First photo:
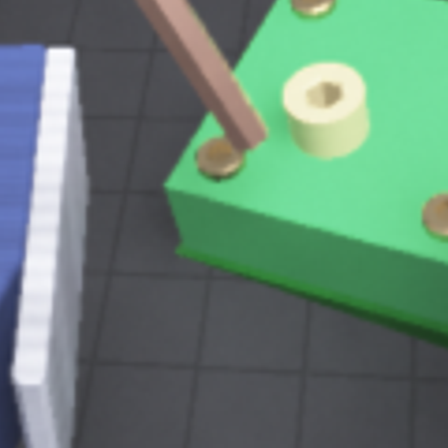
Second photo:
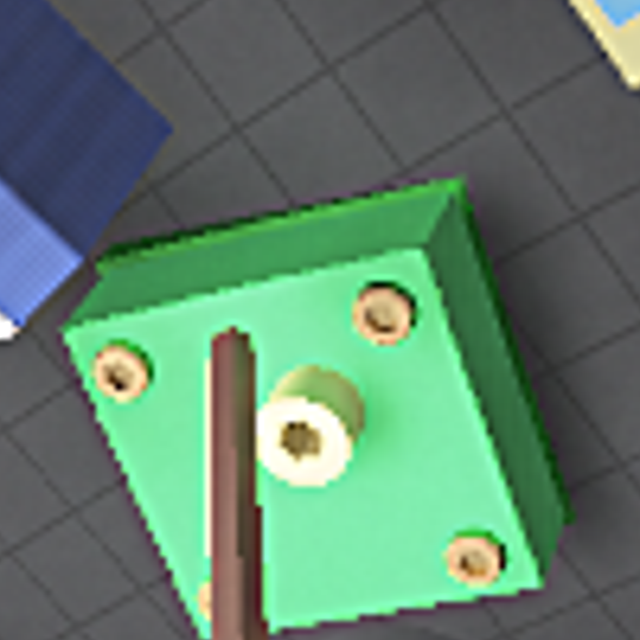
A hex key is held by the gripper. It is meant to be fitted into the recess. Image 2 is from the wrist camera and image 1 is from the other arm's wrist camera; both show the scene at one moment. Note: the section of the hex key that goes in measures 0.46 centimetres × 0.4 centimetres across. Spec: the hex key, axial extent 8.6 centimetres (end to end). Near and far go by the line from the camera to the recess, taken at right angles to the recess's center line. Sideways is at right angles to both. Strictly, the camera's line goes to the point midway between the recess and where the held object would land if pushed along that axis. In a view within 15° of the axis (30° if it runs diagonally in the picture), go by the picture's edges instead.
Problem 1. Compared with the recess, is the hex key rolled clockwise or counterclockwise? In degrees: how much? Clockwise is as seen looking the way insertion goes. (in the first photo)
Unclear from this view: probably between 10 degrees clockwise and 22 degrees counterclockwise. I'd look again from closer, or from another side.
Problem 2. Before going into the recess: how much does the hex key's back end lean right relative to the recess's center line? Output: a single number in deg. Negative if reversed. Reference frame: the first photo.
-16
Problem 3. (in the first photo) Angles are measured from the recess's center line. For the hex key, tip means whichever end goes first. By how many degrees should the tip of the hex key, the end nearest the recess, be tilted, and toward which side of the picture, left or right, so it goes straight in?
16° to the left
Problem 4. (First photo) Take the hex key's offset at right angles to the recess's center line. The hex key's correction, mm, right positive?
9 mm
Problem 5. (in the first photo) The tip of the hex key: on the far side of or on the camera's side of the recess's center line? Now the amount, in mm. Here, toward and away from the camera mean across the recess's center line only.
camera's side, 12 mm
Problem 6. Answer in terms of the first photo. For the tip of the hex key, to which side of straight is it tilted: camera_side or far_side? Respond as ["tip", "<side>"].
["tip", "camera_side"]
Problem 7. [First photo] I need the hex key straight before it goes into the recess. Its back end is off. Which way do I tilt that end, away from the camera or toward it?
Toward the camera.
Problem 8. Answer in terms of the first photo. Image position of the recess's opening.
[323, 92]
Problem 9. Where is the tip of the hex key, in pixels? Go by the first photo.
[252, 139]
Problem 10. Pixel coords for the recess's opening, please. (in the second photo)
[300, 442]
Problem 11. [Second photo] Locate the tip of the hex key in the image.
[231, 347]
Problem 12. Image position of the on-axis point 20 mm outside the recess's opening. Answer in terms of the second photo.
[239, 561]
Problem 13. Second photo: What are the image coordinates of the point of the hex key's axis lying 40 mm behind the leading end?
[236, 570]
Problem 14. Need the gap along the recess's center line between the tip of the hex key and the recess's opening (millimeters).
8 mm
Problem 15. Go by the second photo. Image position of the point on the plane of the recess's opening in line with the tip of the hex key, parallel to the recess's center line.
[257, 306]
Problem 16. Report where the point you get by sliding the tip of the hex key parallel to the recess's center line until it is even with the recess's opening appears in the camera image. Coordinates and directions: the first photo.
[263, 183]
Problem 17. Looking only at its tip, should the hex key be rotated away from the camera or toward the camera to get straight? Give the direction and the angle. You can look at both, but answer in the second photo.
Toward the camera, 14°
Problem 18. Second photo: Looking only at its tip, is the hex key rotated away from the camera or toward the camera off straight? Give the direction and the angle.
Away from the camera, 14°
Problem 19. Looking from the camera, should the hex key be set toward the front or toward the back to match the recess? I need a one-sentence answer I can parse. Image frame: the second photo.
It should be set toward the back.
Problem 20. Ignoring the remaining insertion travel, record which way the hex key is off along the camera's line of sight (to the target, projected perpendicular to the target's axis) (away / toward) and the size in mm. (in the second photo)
Toward, 11 mm
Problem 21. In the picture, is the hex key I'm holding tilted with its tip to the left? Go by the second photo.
Yes
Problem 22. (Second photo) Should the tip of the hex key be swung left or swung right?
It should be swung right.
